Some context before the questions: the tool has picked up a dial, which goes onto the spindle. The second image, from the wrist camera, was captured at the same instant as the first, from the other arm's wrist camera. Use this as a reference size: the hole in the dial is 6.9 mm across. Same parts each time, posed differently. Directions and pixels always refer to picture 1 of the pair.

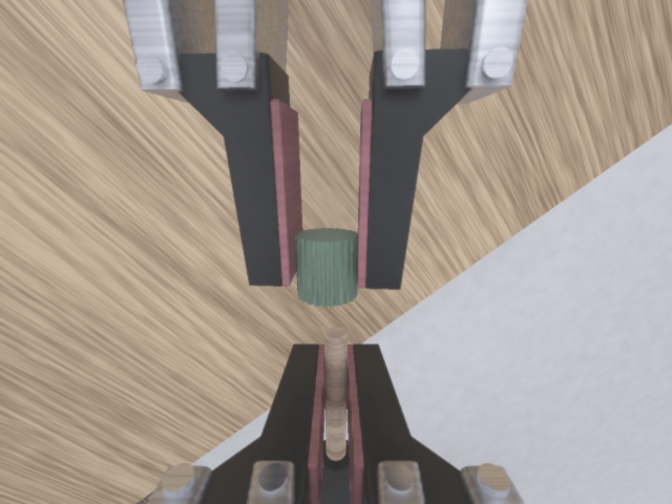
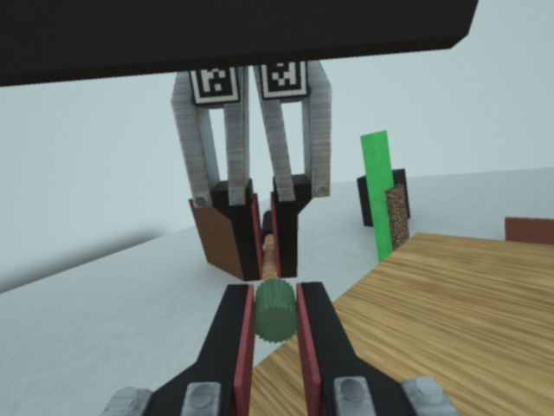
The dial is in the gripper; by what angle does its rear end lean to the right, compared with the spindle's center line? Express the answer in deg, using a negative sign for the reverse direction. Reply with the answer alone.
0
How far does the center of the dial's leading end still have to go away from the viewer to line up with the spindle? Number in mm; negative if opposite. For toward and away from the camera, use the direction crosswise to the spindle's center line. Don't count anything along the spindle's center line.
-0.6
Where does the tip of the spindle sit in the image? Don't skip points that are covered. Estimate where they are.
[335, 332]
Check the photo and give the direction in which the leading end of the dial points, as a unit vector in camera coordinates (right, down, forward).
[0.00, 0.96, 0.29]

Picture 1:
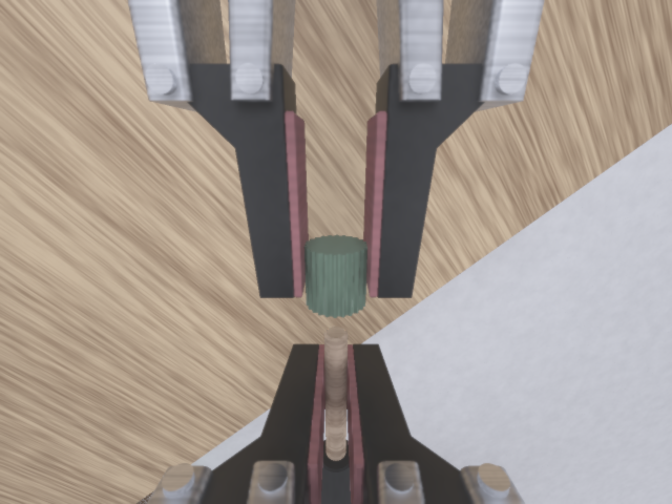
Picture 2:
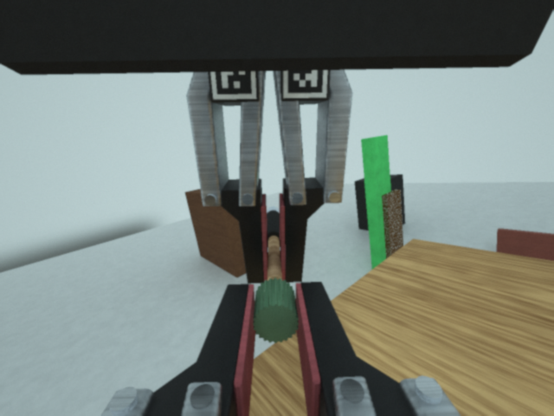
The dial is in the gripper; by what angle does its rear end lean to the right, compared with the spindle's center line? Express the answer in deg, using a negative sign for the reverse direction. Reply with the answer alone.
0
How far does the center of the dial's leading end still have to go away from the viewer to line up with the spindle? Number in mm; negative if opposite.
0.0
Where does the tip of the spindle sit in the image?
[335, 332]
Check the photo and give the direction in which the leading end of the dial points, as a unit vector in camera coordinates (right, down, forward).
[0.00, 0.94, 0.34]

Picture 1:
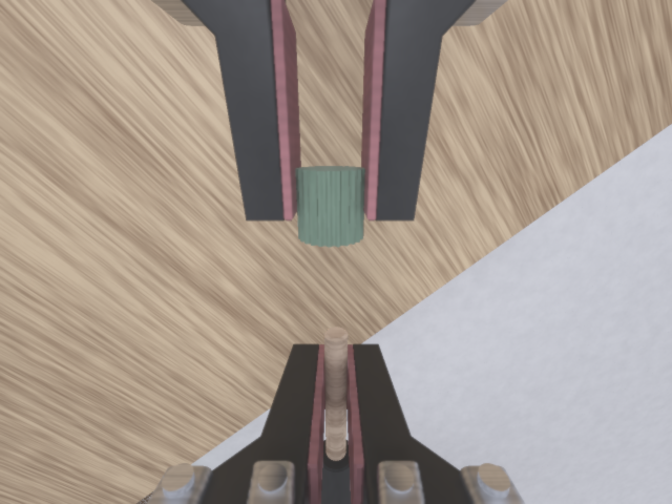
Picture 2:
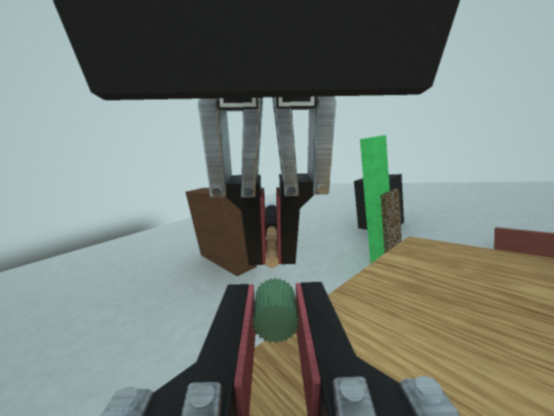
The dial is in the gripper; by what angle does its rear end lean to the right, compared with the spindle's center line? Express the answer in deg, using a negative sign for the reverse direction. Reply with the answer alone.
0
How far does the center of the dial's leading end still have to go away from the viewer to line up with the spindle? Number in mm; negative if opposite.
0.3
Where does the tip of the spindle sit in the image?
[335, 332]
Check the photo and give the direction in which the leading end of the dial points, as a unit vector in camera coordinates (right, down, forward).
[0.00, 0.94, 0.34]

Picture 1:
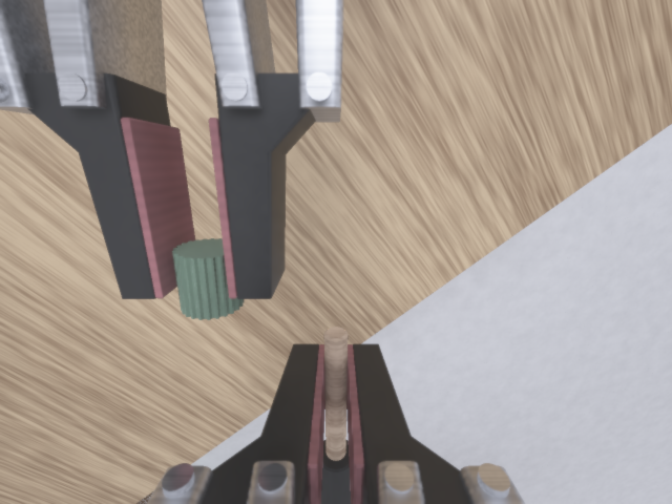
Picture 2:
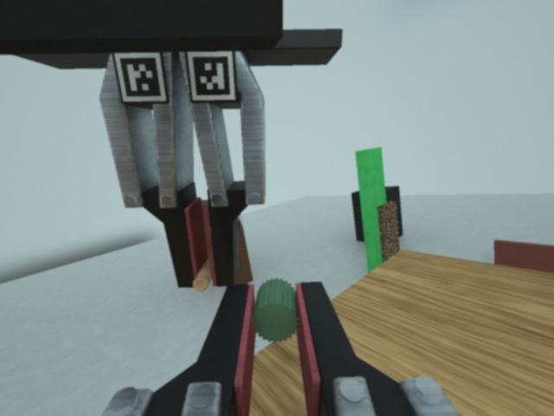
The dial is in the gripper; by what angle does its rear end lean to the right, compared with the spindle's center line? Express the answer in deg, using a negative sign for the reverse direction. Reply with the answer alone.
3
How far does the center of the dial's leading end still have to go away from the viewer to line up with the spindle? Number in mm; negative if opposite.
-8.4
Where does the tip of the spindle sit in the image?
[335, 332]
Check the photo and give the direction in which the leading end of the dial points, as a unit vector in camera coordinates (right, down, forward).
[-0.05, 0.94, 0.34]

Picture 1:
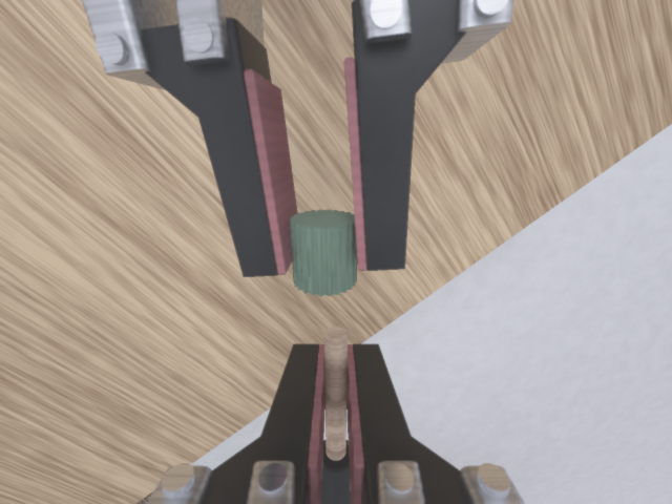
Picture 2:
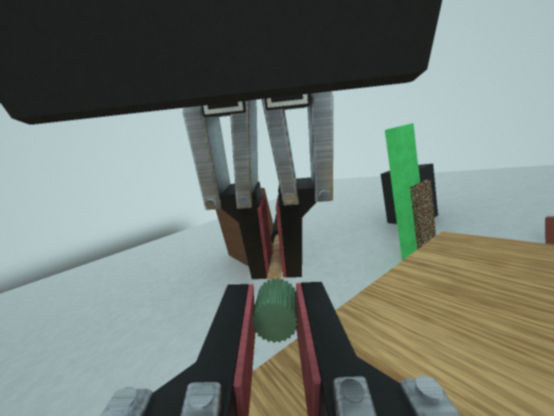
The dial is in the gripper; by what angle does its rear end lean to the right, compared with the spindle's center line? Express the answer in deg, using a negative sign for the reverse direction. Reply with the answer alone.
0
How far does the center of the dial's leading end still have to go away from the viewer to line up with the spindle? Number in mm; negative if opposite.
1.9
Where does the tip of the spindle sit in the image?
[335, 332]
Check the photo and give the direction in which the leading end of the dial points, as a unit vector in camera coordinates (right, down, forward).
[0.00, 0.92, 0.38]

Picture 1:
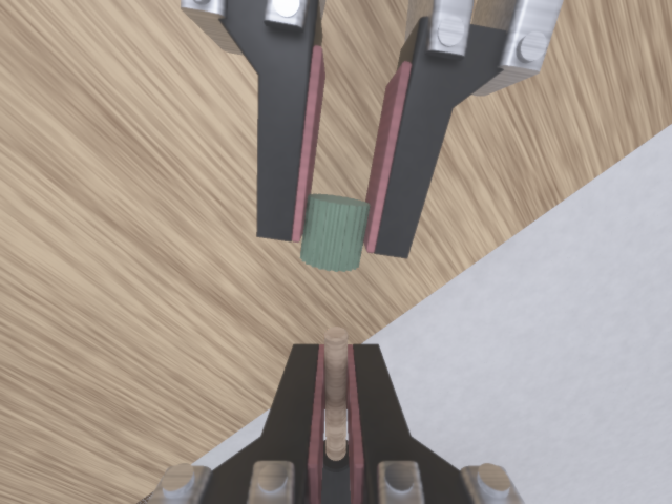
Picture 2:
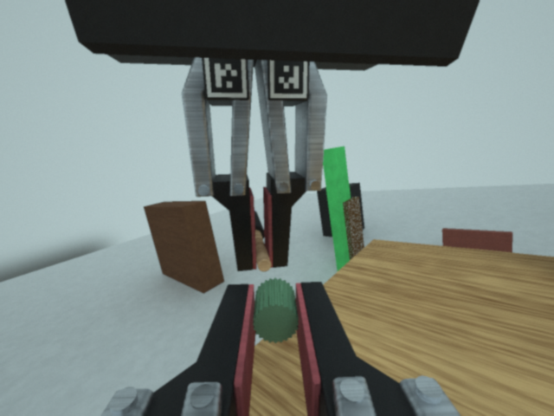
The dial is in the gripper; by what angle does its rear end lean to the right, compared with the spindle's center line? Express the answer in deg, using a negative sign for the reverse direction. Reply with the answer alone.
9
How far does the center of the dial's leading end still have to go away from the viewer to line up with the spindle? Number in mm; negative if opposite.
-3.3
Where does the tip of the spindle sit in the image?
[335, 332]
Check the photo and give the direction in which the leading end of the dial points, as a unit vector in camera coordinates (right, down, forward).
[-0.15, 0.94, 0.30]
